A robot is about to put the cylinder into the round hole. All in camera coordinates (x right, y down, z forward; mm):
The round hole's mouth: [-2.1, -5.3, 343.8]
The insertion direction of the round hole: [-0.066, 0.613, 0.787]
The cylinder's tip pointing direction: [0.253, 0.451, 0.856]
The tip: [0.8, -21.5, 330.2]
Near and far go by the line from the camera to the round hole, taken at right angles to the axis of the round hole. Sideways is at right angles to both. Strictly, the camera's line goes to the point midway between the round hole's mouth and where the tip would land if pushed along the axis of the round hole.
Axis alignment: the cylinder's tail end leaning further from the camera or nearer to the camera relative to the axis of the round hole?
nearer
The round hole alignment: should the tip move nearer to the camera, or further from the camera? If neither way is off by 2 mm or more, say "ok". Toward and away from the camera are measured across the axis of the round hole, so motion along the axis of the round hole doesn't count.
nearer
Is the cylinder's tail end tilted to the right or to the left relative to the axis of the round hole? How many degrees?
left, 17.6°
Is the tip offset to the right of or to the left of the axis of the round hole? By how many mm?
right, 1.1 mm
